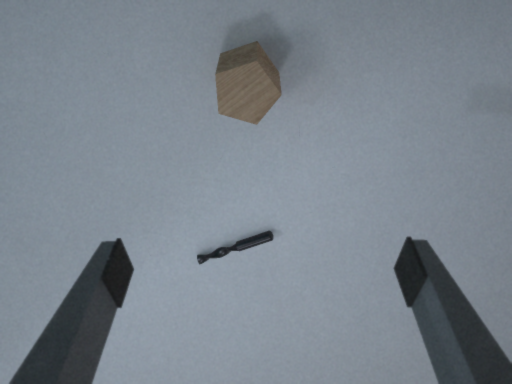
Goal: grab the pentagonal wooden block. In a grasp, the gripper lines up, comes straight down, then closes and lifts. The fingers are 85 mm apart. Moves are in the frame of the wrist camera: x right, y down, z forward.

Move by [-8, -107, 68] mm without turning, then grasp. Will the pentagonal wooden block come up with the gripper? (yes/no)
no

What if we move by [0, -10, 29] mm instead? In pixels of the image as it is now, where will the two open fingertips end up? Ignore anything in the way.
[155, 215] and [368, 214]

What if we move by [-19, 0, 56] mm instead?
[132, 232] and [309, 231]

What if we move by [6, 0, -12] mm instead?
[132, 261] and [437, 260]
